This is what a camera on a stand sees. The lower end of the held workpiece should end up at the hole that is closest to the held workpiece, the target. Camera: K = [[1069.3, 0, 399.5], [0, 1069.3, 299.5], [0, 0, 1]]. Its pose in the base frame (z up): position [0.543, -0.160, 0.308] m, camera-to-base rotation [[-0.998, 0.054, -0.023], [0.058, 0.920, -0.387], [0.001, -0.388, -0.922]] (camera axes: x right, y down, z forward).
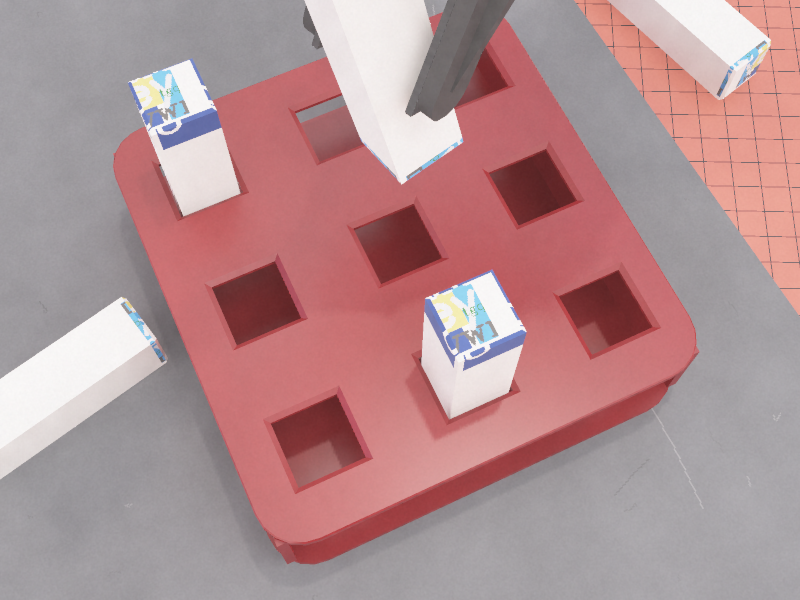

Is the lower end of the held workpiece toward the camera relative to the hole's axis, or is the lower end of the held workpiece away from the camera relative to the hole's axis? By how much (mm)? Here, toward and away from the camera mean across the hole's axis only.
toward, 1 mm
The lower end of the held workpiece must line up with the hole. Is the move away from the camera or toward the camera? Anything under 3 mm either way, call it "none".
none
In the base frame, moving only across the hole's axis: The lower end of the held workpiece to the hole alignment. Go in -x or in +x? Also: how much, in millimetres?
+x, 4 mm
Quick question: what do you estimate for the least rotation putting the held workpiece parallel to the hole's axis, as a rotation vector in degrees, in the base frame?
[-10, -13, 0]
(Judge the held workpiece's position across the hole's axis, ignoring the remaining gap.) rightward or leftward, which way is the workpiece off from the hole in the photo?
rightward
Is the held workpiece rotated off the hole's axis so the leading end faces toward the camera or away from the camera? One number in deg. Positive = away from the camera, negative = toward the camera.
-8.8
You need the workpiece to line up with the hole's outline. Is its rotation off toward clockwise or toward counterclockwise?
It's off toward counterclockwise.
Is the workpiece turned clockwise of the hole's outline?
No.
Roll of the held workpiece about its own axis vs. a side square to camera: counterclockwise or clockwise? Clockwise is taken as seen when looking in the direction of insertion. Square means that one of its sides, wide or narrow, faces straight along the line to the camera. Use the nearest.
counterclockwise
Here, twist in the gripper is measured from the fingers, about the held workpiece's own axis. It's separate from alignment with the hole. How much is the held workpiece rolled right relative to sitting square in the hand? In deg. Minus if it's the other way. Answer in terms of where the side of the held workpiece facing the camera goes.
-14.7
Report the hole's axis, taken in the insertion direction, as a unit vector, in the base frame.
[0.00, 0.00, -1.00]
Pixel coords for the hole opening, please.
(397, 241)
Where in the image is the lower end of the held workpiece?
(412, 143)
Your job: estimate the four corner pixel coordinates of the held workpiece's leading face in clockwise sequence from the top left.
(367, 143), (421, 107), (458, 144), (403, 182)
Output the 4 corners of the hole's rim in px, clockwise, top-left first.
(353, 226), (413, 201), (442, 256), (380, 282)
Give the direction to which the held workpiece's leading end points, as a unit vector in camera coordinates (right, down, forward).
[0.23, 0.51, 0.83]
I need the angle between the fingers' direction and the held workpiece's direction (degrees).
33.0°
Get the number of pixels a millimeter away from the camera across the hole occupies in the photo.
3.1
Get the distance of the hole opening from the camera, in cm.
31.1 cm
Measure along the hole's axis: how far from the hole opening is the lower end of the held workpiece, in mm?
56 mm
